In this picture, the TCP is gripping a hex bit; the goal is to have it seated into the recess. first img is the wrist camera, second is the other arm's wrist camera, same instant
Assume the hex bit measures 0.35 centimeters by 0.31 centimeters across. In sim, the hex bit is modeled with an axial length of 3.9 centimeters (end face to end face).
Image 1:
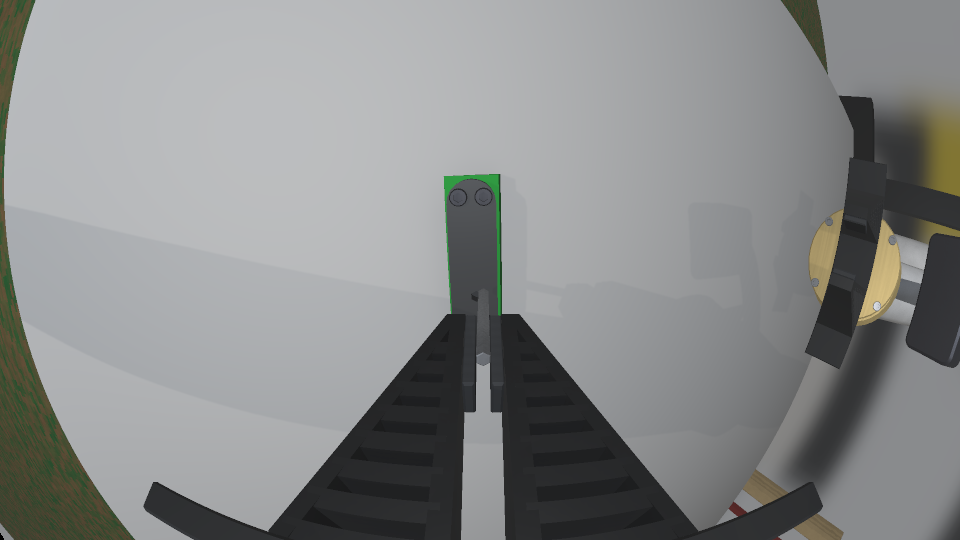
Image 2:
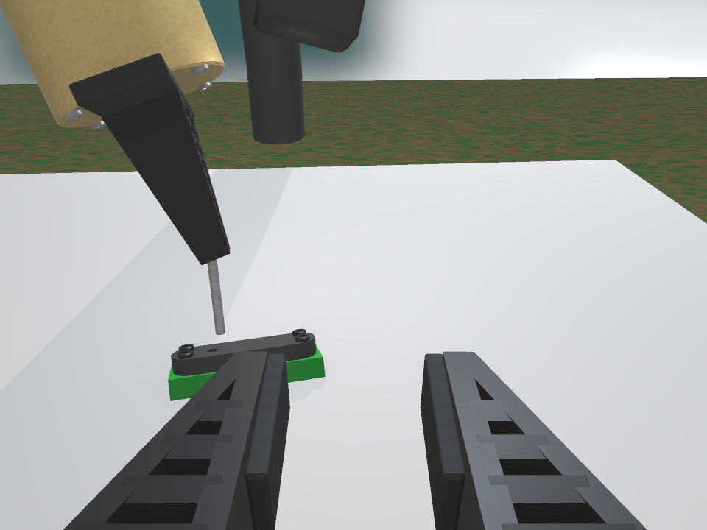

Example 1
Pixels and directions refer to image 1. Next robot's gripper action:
Shift the hex bit 2 mm to the left and 4 mm further from the camera. Then push it straight in.
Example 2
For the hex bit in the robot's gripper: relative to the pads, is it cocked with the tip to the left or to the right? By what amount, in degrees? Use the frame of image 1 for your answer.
right, 0.2°
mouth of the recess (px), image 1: x=476, y=296
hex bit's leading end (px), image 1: x=483, y=293
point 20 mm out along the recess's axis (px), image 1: x=475, y=322
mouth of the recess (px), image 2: x=212, y=350
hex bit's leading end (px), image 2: x=220, y=333
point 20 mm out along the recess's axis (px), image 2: x=206, y=298
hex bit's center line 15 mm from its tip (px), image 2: x=216, y=294
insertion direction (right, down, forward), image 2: [0.08, 0.98, 0.16]
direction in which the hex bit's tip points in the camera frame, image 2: [0.08, 0.98, 0.16]
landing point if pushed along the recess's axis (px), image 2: x=222, y=350
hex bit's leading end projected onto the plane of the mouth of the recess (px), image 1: x=483, y=286
